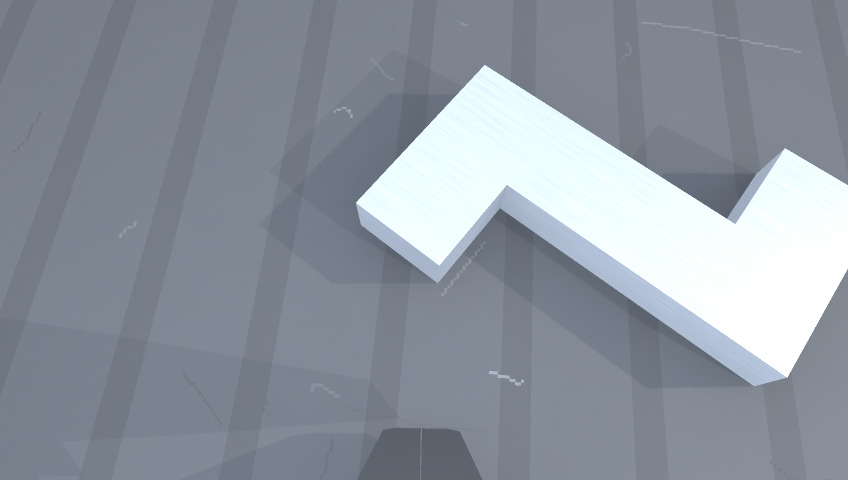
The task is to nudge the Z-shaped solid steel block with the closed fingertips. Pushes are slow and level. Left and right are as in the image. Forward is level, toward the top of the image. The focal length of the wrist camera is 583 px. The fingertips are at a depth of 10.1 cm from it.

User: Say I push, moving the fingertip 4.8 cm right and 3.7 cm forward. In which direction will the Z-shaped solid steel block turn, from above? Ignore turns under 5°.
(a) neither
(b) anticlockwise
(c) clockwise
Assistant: b

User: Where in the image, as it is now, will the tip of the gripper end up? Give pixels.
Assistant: (666, 237)
